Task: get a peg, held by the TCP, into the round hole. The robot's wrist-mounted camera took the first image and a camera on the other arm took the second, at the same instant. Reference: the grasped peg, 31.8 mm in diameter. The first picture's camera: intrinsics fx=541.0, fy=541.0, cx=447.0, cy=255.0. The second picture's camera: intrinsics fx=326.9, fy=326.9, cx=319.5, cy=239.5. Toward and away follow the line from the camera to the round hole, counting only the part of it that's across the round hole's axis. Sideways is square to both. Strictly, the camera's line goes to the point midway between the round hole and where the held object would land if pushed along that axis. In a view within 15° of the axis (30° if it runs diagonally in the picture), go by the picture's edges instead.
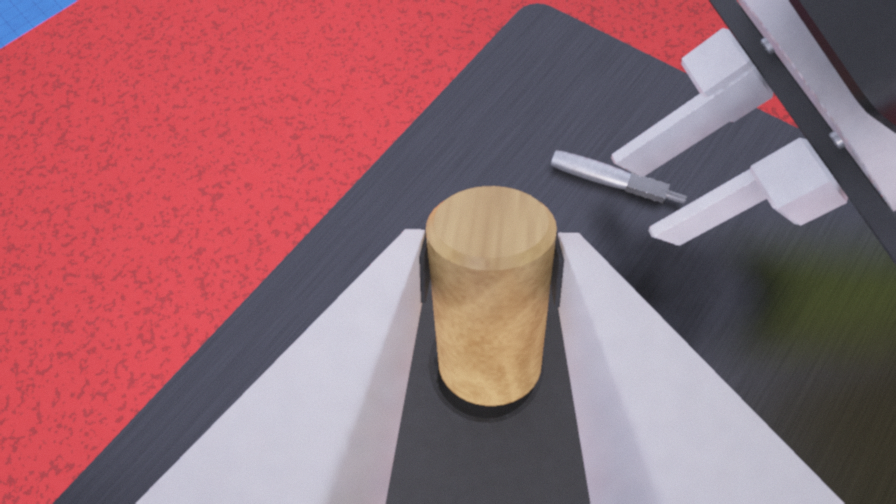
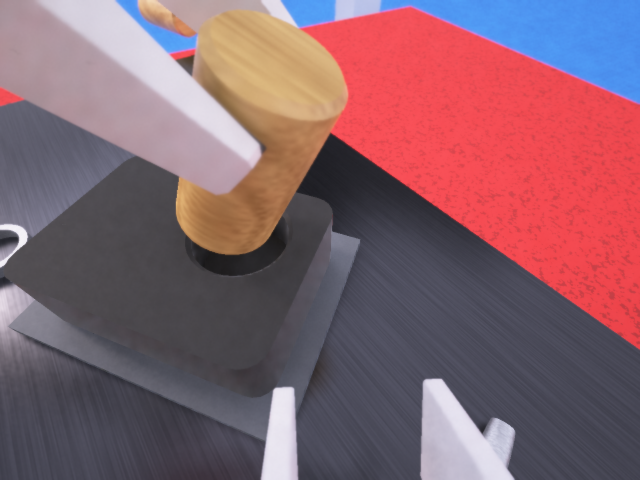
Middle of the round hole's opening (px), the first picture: (485, 363)
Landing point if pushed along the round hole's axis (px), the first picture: (489, 370)
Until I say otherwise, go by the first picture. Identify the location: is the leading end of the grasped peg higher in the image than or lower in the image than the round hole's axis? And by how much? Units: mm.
Lower, 2.5 mm
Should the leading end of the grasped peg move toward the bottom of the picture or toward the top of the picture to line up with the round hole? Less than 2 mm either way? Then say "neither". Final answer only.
Up
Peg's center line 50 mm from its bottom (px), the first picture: (490, 245)
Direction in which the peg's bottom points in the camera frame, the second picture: [-0.41, 0.49, 0.77]
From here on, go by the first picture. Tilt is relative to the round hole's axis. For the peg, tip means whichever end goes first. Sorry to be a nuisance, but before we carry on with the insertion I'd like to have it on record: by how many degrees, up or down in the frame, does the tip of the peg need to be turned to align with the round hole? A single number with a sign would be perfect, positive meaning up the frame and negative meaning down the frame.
+25°
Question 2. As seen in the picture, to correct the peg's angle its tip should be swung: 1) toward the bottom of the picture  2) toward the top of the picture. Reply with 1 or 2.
2
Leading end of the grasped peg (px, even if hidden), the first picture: (489, 364)
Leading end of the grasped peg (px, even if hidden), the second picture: (226, 215)
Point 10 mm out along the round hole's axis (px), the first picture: (485, 356)
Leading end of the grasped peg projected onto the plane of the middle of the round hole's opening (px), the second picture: (232, 233)
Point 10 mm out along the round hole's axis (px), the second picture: (234, 213)
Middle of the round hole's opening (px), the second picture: (239, 232)
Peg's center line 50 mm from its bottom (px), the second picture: (270, 90)
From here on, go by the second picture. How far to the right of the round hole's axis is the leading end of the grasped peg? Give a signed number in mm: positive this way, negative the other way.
-2.7
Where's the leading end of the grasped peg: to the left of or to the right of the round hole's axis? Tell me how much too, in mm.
Left, 2.7 mm
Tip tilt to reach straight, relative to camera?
15° toward the camera.
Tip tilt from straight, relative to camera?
15° away from the camera.
